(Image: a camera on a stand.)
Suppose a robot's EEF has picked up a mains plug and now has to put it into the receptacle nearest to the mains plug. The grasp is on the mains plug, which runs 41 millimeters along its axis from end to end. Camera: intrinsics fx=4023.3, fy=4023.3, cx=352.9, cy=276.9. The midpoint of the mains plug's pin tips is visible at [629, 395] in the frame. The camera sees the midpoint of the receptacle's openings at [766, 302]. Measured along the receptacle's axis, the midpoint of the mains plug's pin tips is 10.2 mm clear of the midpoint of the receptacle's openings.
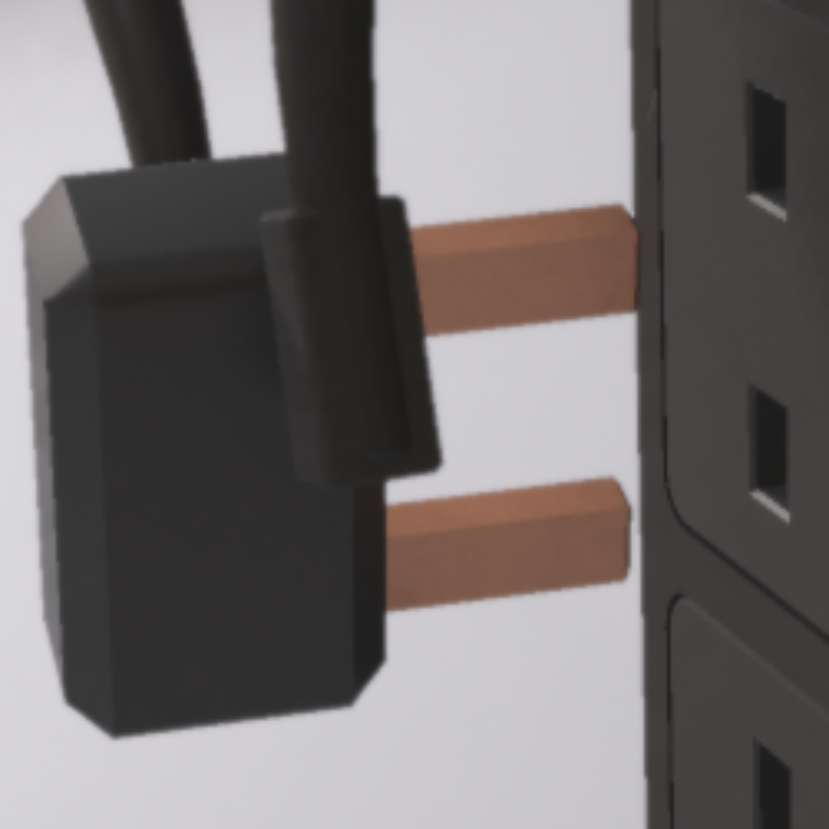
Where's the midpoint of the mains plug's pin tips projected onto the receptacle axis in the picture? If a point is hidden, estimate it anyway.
[631, 325]
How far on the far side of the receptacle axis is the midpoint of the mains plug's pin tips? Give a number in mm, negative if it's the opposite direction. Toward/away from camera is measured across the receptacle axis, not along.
2.4
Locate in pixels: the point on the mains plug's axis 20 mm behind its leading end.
[344, 430]
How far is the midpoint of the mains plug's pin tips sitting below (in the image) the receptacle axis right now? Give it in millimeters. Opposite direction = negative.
4.7
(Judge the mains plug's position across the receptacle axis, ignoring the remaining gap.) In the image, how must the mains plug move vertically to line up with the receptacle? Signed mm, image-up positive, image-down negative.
+4.7 mm
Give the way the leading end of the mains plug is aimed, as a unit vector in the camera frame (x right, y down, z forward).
[0.98, -0.11, 0.18]
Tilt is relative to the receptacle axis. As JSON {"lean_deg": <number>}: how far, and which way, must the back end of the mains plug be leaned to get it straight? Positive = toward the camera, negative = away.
{"lean_deg": 8}
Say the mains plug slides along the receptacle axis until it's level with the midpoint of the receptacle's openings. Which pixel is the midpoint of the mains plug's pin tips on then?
[764, 372]
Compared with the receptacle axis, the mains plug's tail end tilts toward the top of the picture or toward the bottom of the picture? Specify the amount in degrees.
3° up
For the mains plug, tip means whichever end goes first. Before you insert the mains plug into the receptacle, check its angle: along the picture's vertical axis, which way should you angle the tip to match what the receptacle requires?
Up
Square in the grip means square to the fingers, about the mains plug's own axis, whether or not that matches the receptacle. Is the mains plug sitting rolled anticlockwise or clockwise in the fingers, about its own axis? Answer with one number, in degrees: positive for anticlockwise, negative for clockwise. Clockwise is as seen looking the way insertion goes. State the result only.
-30
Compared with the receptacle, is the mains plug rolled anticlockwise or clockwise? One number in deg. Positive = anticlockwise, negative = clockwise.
-12
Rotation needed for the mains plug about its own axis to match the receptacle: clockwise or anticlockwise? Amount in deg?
12° anticlockwise
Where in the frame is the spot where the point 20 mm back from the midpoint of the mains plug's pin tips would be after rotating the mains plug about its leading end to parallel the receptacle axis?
[357, 442]
